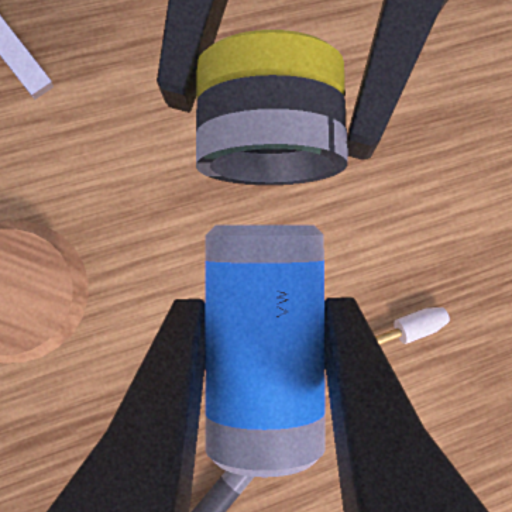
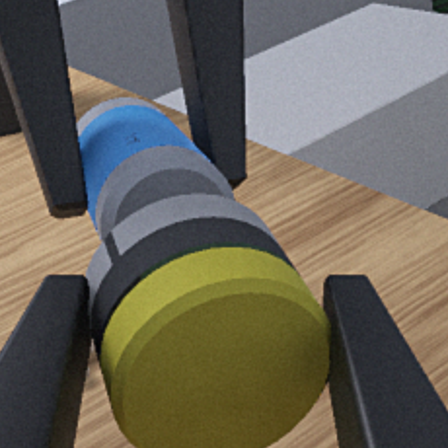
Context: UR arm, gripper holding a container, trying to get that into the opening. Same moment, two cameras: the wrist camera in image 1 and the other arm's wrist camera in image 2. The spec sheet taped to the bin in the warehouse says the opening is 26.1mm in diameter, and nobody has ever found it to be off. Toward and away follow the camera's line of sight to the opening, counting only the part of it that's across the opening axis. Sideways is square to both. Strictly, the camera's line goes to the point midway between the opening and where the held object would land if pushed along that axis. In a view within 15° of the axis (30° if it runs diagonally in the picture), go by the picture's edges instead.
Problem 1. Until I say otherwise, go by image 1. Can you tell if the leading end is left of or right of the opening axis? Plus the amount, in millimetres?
Left, 1.6 mm

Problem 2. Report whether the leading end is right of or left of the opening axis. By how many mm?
Left, 1.6 mm

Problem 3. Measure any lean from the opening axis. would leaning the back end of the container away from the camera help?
no

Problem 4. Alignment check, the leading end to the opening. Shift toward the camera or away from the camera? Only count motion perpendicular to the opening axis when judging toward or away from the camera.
Away

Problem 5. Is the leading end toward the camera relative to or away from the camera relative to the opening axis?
Toward

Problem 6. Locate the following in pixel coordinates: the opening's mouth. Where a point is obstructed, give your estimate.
(271, 167)

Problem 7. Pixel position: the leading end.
(264, 225)

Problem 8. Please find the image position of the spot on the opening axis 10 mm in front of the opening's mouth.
(272, 213)

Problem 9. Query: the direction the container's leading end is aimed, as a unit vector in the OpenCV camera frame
[0.00, -1.00, 0.02]

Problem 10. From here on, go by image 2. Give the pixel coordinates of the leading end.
(172, 225)

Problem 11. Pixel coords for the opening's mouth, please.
(183, 282)

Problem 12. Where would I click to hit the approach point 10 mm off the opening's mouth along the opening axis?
(167, 249)

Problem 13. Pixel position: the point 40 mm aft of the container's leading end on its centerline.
(128, 158)

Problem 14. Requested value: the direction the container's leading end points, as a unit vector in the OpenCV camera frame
[0.27, 0.26, -0.93]

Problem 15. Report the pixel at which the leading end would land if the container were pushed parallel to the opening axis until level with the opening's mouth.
(193, 267)

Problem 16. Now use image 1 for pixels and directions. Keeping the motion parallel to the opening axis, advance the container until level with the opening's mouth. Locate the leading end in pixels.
(263, 163)

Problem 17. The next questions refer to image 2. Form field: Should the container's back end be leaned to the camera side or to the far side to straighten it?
The back end should be leaned 10° to the camera side.

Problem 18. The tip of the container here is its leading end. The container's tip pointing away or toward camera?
toward
